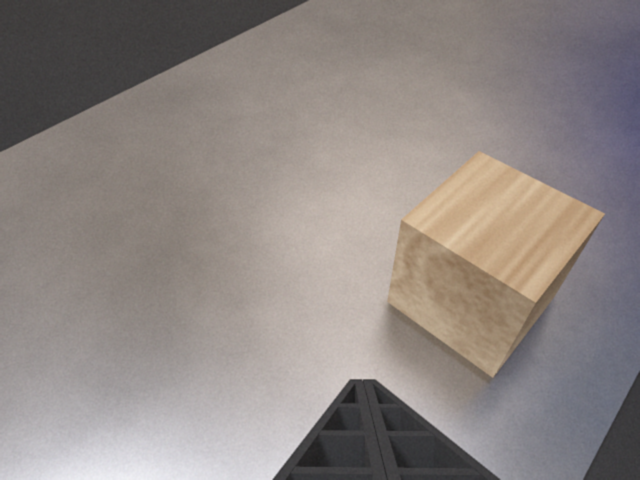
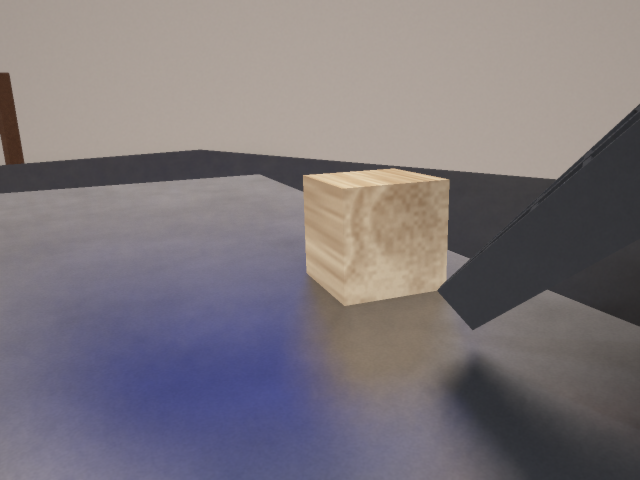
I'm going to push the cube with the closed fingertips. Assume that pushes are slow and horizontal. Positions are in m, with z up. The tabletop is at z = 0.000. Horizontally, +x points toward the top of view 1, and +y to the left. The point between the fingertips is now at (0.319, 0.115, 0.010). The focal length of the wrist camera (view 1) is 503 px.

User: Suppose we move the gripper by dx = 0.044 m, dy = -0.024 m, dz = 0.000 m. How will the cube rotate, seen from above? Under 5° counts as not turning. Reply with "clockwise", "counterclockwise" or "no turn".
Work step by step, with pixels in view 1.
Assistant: The push goes from (362, 405) to (428, 271).
In view 1, it goes mostly up.
The center of mass is at (485, 261). Projected to the push's height, it's at (478, 281).
The push's line passes left of the center of mass.
Pushing up, left of the center of mass, turns it clockwise.
Answer: clockwise
